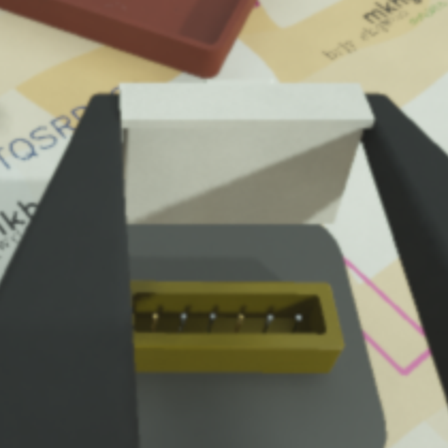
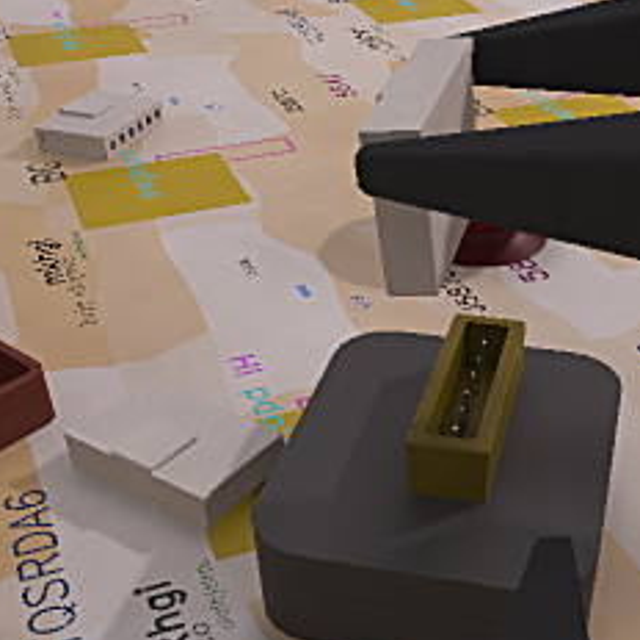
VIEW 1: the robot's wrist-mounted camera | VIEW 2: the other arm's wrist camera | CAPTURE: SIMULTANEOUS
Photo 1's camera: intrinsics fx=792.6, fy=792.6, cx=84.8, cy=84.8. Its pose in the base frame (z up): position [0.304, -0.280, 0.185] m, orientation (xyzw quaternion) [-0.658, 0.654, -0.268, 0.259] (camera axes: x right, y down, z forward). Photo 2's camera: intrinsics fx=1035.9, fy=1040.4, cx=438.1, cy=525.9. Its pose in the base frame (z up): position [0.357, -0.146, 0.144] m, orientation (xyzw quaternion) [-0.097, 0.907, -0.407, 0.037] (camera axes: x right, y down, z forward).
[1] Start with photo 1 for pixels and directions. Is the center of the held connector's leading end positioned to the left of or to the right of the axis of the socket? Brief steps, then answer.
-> Bottom at (225,207), socket at (228,313)
Gap along the axis ≈ 29.2 mm
Pushed straight in, it lands at (205,287)
Its miss has a component of 28.2 px left
Scale that way ≈ 4.89 px/mm
Offset = 28.2 / 4.89 = 5.8 mm
=> Left
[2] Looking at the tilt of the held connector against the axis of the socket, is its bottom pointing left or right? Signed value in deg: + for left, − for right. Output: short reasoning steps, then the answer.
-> Bottom at (225,207)
20 mm back along its center line: (238,129)
If it were straight, that would be at (242,138)
The difference has a component of 6.0 px left
At about 6.05 px/mm, that's 6.0 / 6.05 = 1.0 mm
Its top leans asin(1.0 / 20) = 3° that way, so its bottom points right
=> -3
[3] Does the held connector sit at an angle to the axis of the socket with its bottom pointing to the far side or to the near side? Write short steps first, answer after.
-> If it were straight, the held connector would be seen about 36° from end-on
It's seen about 42° from end-on
Its top leans 42 - 36 = 6° to the far side, so its bottom points to the near side
=> Near side
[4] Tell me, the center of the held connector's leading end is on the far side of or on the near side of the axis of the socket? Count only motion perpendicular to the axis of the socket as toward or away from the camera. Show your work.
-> Photo 1: bottom at (225,207), socket at (228,313)
Photo 2: bottom at (437,240), socket at (470,376)
Let g be the gap along the axis, d the offset away from photo 1's camera, and s the offset to the right in photo 1
s ≈ -5.8 mm
In photo 1 it looks 17.9 mm out along the axis: 0.49 g + 0.87 d + 0.03 s = 17.9
In photo 2 it looks 22.7 mm out along the axis: 0.83 g + 0.27 d + 0.48 s = 22.7
Solving: g = 29.3 mm, d = 4.3 mm
=> Far side
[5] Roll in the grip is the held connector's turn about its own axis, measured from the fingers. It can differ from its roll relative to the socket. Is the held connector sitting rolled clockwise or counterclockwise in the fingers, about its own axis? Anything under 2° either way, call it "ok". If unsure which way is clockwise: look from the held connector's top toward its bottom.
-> ok
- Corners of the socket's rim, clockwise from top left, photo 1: (131,292), (318,294), (327,334), (133,333)
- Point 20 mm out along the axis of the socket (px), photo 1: (243,262)
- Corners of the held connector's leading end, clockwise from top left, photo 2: (436,191), (481,191), (438,297), (385,297)
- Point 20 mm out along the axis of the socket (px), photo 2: (474,281)
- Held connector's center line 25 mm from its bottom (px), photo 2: (421,89)
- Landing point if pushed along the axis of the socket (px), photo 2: (435,383)
